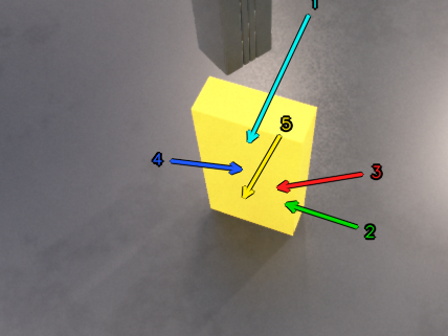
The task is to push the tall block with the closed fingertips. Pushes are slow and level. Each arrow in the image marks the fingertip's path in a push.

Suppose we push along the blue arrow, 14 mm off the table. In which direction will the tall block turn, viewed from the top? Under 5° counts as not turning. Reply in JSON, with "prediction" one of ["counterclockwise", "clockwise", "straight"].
{"prediction": "clockwise"}
